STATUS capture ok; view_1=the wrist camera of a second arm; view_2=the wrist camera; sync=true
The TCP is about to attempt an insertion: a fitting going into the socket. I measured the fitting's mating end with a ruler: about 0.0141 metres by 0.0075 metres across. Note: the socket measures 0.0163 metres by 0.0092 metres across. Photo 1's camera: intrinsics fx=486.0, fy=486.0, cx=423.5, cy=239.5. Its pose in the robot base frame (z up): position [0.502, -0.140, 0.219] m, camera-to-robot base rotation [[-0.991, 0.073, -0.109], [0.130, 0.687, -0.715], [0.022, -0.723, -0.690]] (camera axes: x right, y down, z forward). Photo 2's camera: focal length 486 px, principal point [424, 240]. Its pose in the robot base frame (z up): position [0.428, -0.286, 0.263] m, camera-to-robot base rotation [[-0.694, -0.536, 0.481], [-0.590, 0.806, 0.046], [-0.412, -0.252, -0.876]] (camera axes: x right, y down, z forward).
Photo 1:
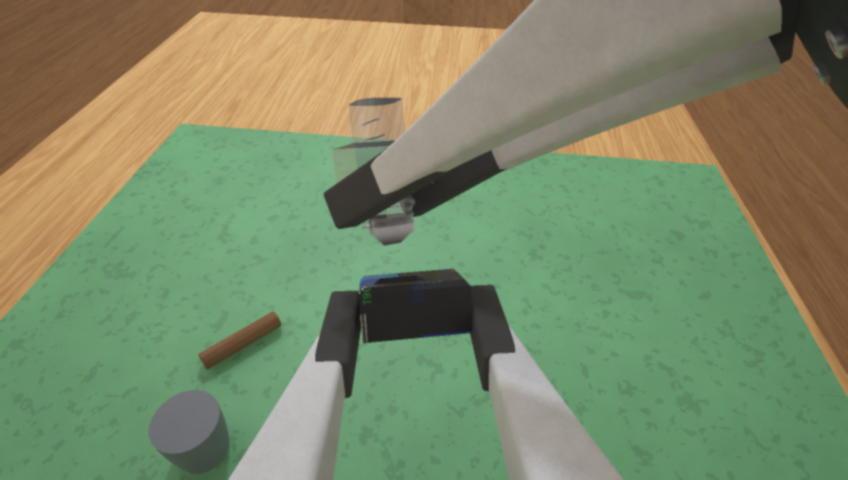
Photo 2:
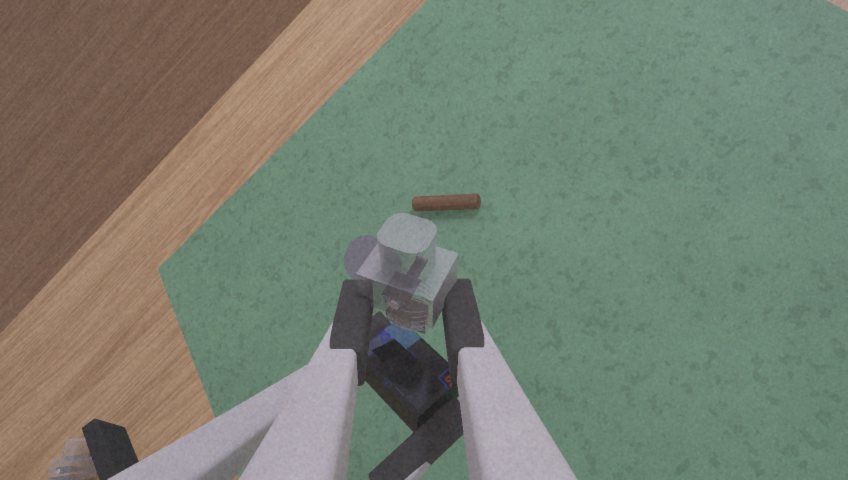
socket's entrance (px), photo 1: [399, 279]
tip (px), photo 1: [390, 243]
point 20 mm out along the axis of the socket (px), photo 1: [394, 214]
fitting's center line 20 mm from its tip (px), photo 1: [383, 181]
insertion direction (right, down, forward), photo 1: [0.06, 0.99, 0.12]
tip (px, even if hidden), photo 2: [410, 324]
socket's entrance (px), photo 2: [396, 357]
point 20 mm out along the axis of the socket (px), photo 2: [395, 325]
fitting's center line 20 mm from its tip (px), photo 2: [409, 288]
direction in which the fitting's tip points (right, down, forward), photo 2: [0.00, 0.70, 0.71]
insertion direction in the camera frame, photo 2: [-0.02, 0.68, 0.73]
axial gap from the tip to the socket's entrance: 10 mm
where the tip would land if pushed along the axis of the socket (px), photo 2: [410, 340]
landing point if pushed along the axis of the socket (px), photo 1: [392, 275]
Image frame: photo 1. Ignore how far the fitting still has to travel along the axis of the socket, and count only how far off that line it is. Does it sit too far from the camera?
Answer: Yes.
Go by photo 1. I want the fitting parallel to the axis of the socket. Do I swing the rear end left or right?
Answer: right
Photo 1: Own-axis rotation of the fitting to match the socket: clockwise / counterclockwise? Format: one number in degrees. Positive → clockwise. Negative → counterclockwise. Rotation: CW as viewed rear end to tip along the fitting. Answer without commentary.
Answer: 22
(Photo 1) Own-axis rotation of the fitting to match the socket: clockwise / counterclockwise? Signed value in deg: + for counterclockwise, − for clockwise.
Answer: -22
